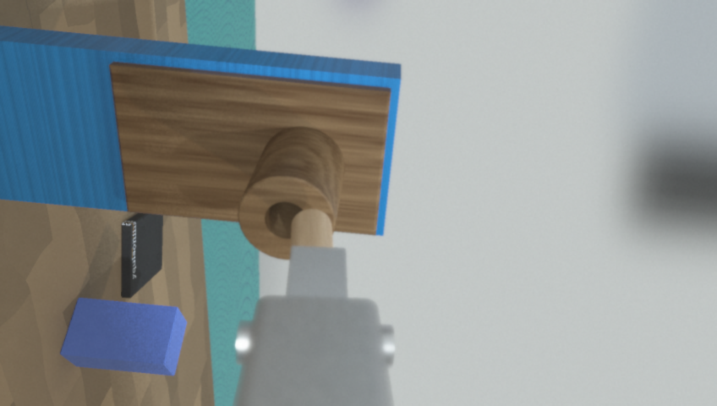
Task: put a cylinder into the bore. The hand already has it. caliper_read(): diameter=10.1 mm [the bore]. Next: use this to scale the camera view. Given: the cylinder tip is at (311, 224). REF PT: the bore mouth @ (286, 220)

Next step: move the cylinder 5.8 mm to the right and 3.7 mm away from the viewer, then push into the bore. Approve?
Not yet. That move goes the wrong way. Tilt the cylinder's rear end 7° to the left and 5° away from the viewer, pivoting on its tip. Move the cylinder 5.8 mm to the left and 3.7 mm away from the viewer. Then guide it straight in.
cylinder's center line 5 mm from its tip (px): (311, 235)
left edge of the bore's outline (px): (265, 214)
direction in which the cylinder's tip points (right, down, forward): [-0.09, -0.46, 0.88]
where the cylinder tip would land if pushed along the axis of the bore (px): (313, 214)
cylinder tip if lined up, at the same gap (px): (283, 231)
